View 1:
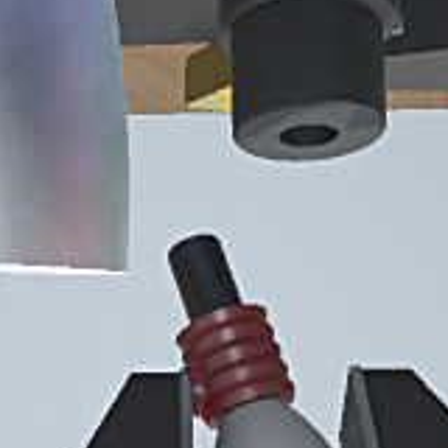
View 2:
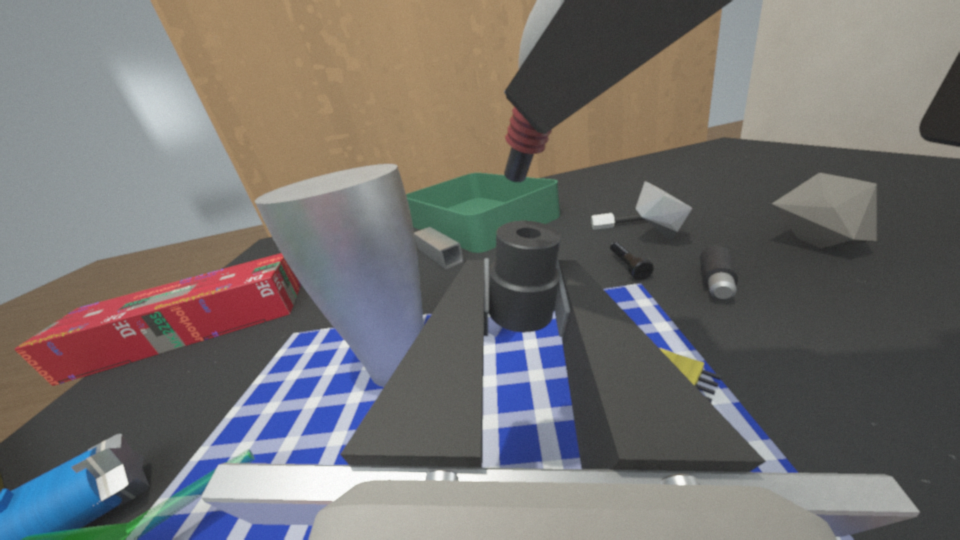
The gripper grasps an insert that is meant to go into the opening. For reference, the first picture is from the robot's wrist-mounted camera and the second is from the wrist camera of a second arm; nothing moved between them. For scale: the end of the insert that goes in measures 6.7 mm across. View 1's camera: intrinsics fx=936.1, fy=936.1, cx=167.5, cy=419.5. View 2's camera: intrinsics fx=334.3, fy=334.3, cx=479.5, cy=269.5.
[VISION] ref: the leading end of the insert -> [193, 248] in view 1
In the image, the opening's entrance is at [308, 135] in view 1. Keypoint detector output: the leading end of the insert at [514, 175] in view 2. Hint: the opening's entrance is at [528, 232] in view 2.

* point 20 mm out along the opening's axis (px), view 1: [313, 306]
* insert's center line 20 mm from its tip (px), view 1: [246, 399]
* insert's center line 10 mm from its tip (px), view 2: [524, 144]
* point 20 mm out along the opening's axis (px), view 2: [536, 158]
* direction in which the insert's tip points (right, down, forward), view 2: [-0.19, 0.63, 0.75]
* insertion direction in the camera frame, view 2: [-0.02, 0.85, 0.52]
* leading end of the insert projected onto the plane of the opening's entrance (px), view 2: [511, 213]
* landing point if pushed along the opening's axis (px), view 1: [191, 153]
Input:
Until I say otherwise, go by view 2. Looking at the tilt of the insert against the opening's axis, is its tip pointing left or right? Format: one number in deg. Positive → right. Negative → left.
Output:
-12.2
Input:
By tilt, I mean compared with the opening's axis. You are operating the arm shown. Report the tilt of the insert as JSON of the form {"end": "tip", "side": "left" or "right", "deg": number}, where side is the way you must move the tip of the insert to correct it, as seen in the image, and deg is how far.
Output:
{"end": "tip", "side": "right", "deg": 12.2}
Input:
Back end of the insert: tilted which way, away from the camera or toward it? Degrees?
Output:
Toward the camera, 16.8°
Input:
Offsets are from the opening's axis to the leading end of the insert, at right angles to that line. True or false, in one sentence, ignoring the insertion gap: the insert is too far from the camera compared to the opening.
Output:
True, it is too far from the camera.
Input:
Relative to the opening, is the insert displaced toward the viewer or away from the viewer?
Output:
Away from the viewer
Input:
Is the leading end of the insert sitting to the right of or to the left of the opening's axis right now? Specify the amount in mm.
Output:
left, 5.3 mm
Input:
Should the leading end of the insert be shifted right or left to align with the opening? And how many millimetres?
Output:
right, 5.3 mm
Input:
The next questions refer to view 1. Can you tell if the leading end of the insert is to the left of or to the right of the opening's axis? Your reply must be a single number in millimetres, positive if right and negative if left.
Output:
-13.8
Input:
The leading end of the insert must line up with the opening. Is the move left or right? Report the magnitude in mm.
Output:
right, 13.8 mm
